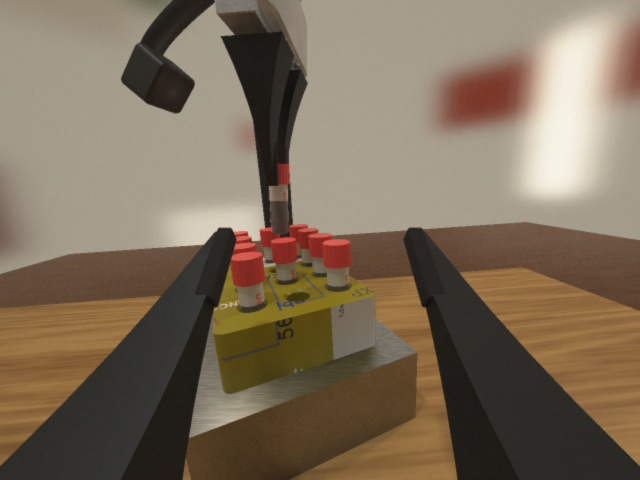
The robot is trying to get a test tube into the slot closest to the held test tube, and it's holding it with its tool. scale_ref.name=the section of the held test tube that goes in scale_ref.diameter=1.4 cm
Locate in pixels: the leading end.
[280, 232]

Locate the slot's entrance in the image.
[279, 269]

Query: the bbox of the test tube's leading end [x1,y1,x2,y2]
[272, 230, 287, 234]

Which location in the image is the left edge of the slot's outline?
[270, 270]

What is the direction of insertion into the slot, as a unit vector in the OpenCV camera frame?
[0.06, 0.97, 0.22]

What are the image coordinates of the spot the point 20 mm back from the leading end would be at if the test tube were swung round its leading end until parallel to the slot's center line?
[277, 207]

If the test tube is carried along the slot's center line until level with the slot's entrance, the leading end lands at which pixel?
[283, 267]

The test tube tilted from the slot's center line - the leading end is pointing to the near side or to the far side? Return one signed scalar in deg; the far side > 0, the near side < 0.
3

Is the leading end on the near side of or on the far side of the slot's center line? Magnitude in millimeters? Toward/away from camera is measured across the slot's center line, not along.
Can't tell exactly from this view: somewhere between 7 mm to the near side and 5 mm to the far side. I'd look again from closer, or from another side.

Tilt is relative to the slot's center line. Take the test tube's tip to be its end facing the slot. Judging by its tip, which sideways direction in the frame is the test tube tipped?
Left

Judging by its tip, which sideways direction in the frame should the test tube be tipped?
Right

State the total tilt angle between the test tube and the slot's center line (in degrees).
4
